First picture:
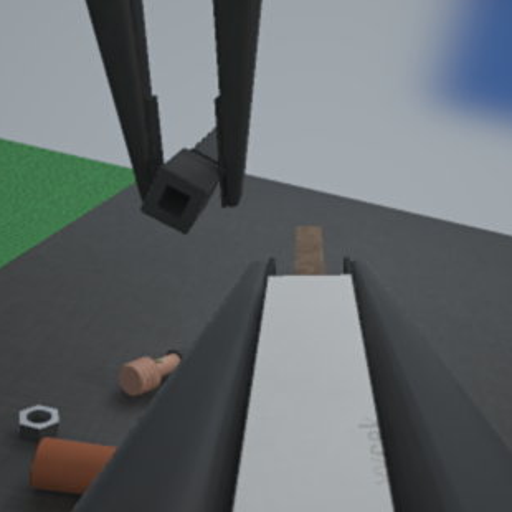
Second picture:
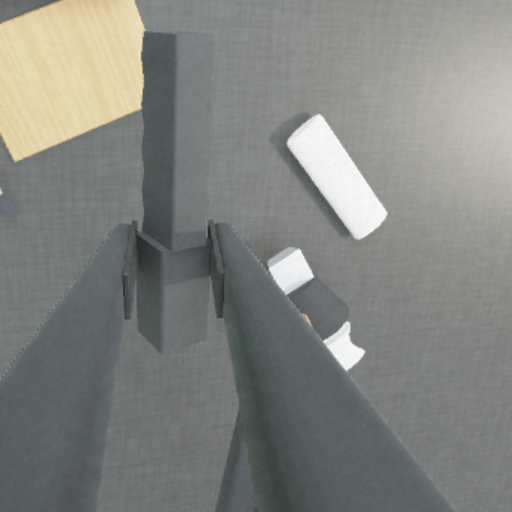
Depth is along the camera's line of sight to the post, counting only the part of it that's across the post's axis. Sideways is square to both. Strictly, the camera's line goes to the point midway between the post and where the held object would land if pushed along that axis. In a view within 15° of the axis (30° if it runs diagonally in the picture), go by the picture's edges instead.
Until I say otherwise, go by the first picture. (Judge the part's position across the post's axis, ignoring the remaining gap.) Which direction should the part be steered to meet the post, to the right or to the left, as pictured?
It should be steered to the right.
